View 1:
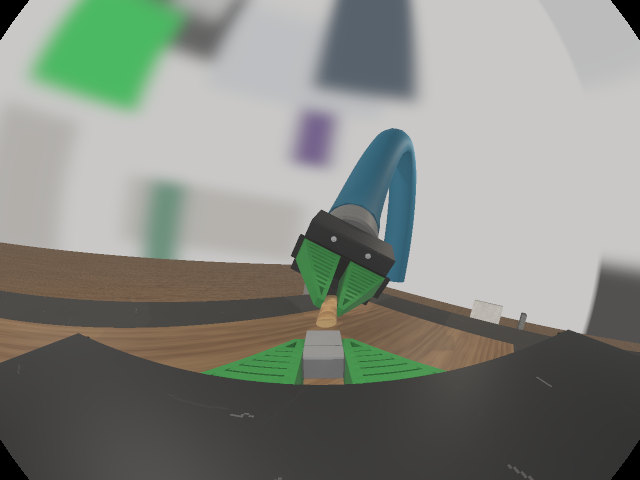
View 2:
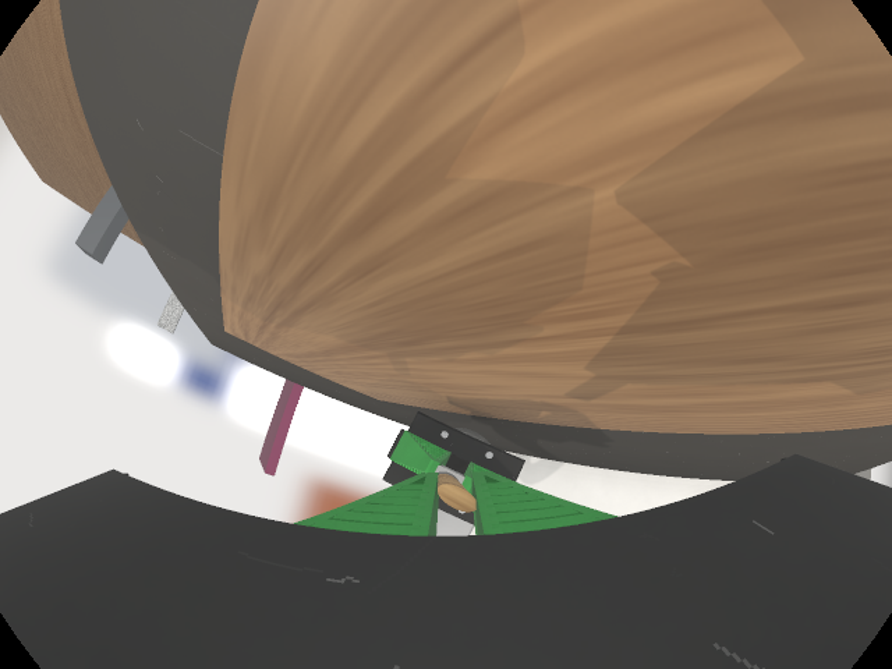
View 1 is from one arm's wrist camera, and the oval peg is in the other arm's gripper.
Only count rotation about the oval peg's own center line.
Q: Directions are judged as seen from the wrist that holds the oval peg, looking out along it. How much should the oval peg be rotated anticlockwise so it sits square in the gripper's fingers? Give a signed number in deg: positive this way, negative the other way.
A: 32
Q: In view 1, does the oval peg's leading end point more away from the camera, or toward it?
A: toward
